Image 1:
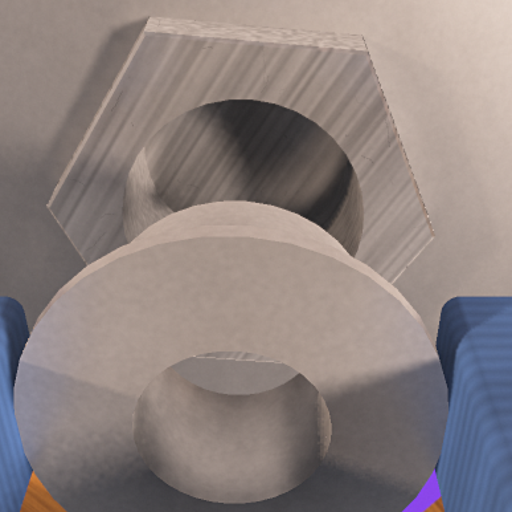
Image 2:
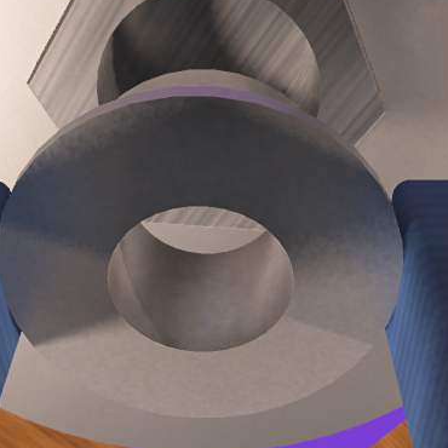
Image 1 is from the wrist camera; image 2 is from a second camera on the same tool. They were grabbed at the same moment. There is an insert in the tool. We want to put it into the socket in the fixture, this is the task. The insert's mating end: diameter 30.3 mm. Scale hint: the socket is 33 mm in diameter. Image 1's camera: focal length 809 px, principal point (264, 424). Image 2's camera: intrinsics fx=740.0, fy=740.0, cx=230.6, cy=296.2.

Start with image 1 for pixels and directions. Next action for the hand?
It's lined up and straight, so push it straight in.
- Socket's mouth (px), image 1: (243, 222)
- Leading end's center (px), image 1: (237, 328)
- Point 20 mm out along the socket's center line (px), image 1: (240, 299)
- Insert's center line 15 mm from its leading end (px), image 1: (233, 412)
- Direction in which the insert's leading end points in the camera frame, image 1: [0.00, -0.64, 0.77]
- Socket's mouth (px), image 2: (208, 98)
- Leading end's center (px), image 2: (205, 190)
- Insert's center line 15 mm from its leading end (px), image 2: (201, 265)
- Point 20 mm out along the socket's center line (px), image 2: (205, 166)
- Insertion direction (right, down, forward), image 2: [0.00, -0.64, 0.77]
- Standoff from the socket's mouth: 25.9 mm
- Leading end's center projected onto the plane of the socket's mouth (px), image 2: (210, 97)
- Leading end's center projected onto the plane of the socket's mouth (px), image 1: (242, 224)
